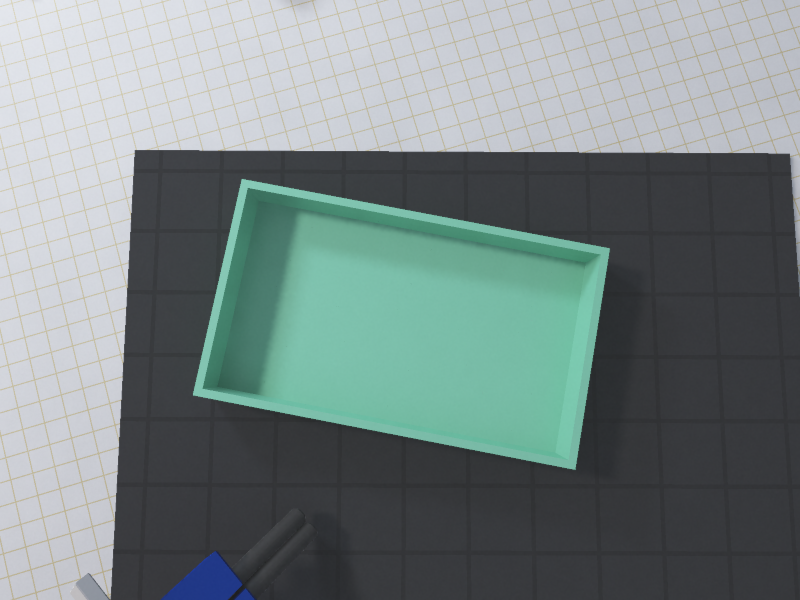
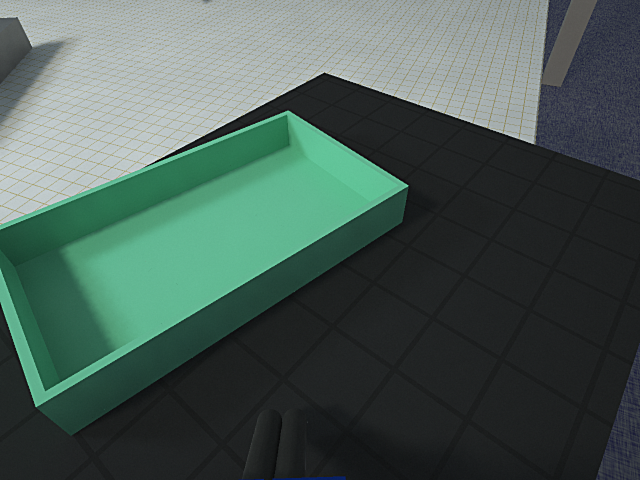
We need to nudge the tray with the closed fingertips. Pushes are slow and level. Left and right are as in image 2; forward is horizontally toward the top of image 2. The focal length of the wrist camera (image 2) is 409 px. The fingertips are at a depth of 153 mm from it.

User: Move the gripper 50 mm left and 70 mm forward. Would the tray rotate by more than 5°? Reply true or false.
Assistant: true
